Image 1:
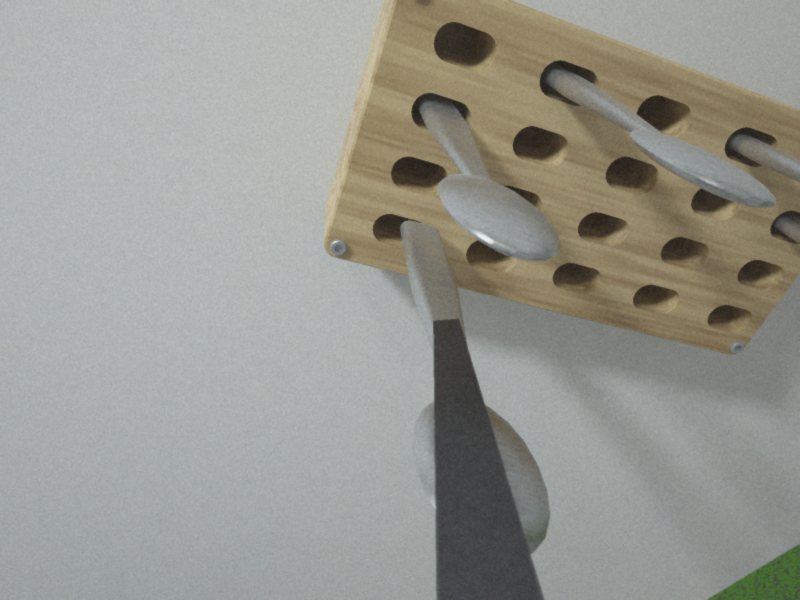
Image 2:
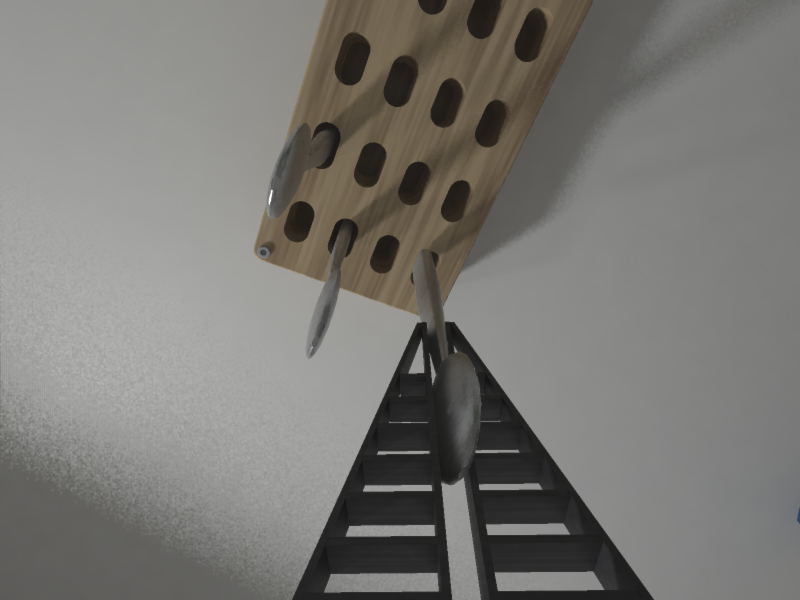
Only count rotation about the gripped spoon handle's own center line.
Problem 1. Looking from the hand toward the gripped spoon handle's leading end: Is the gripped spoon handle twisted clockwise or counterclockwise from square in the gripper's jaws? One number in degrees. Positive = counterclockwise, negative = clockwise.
-23
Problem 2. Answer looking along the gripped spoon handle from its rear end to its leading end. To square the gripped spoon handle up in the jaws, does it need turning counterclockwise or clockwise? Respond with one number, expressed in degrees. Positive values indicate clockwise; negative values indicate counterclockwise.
-23
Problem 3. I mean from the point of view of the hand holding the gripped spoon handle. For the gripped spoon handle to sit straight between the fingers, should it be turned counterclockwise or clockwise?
Counterclockwise
